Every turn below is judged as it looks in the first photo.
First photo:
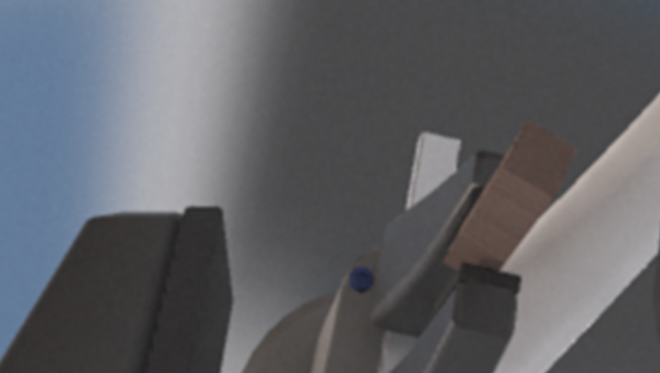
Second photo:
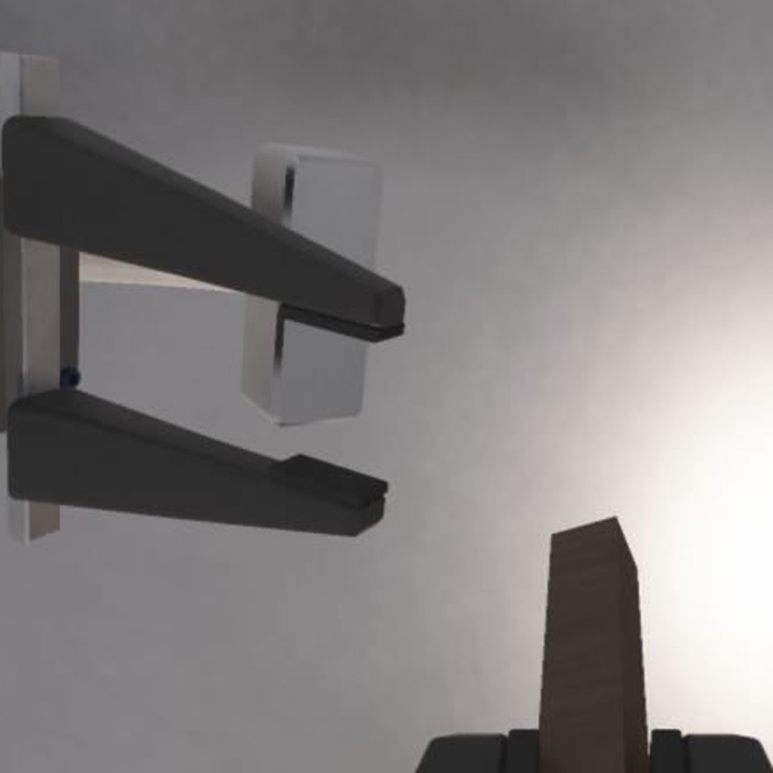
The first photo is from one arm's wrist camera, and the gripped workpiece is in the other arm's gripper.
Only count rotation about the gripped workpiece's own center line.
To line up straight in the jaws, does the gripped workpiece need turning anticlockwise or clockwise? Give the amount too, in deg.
19° anticlockwise
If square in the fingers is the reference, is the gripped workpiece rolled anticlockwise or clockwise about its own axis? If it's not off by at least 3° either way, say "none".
clockwise
